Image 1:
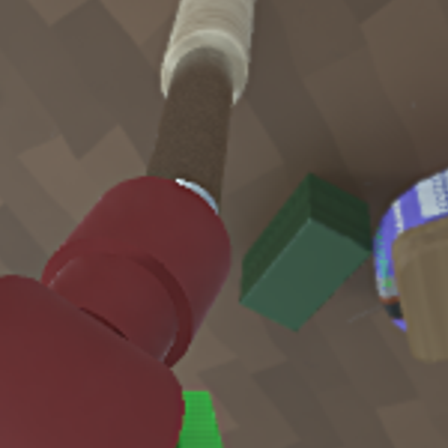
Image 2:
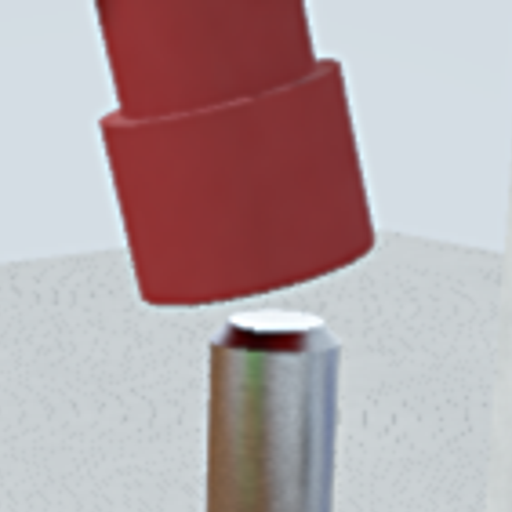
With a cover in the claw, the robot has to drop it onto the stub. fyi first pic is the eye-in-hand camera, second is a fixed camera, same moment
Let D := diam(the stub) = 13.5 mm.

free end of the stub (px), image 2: (276, 320)
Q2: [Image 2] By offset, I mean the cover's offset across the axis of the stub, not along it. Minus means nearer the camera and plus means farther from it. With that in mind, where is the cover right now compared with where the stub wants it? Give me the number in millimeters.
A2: -1.3 mm
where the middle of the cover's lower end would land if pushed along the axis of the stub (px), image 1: (161, 231)
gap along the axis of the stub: 5.1 mm
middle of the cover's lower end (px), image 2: (258, 271)
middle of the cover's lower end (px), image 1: (157, 248)
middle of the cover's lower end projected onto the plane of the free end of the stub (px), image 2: (256, 322)
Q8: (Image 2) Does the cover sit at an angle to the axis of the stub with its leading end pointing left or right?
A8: right
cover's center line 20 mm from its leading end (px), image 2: (213, 68)
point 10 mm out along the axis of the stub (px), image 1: (168, 261)
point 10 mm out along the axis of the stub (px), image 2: (279, 219)
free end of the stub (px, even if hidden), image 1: (174, 226)
